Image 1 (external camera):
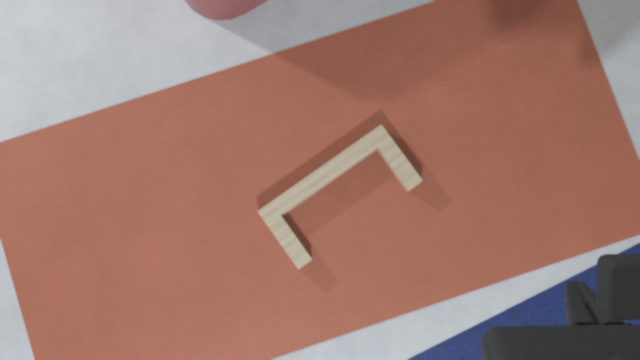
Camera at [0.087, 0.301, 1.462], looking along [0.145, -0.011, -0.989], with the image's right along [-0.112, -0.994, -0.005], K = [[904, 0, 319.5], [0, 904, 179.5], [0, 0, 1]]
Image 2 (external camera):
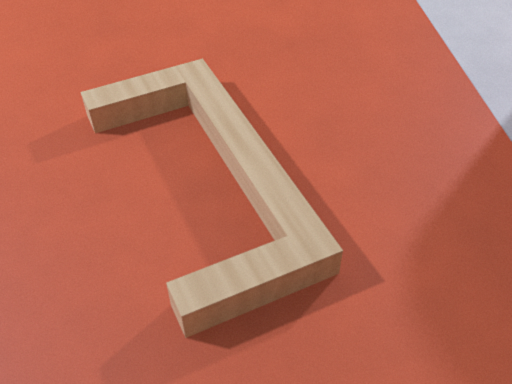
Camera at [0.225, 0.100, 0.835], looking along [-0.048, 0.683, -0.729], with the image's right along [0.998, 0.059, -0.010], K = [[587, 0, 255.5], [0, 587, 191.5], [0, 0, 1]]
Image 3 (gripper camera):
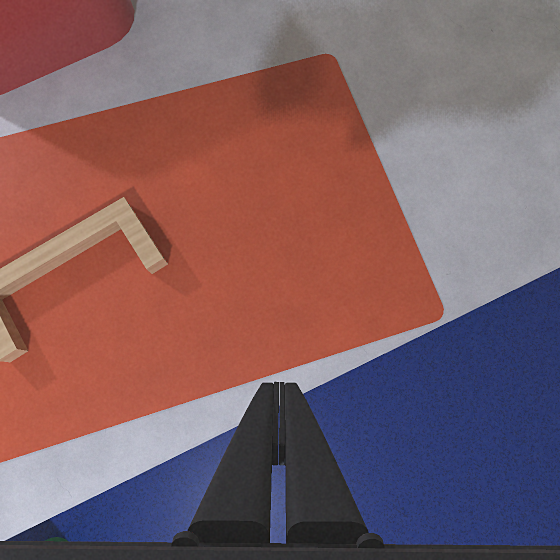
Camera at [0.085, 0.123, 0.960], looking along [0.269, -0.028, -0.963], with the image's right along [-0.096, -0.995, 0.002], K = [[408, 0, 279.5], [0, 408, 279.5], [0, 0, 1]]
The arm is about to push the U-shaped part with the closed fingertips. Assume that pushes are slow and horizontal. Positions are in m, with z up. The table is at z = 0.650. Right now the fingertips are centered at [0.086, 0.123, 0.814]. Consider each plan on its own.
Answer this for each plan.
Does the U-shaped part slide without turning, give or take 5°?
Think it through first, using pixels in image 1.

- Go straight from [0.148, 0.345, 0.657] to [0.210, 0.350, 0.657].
Center of mass: [332, 186]
Path: [268, 248] to [255, 181]
Looking along the push, its line passes 0.067 m left of the center of mass.
Pushing on the left turns it clockwise.
Answer: No

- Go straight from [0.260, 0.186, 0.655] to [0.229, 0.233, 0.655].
Center of mass: [332, 186]
Path: [428, 106] to [381, 145]
Looking along the push, its line passes 0.001 m right of the center of mass.
That leaves almost no lever to turn it.
Answer: Yes

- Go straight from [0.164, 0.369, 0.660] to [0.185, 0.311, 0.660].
Center of mass: [332, 186]
Path: [239, 233] to [301, 202]
The line of the push goes through the center of mass.
That leaves almost no lever to turn it.
Answer: Yes

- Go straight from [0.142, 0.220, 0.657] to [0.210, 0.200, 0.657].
Center of mass: [332, 186]
Path: [408, 239] to [421, 162]
Looking along the push, its line passes 0.074 m right of the center of mass.
Pushing on the right turns it counterclockwise.
Answer: No

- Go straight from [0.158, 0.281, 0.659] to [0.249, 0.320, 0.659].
Center of mass: [332, 186]
Path: [338, 229] to [283, 134]
Looking along the push, its line passes 0.015 m left of the center of mass.
Pushing on the left turns it clockwise.
Answer: No
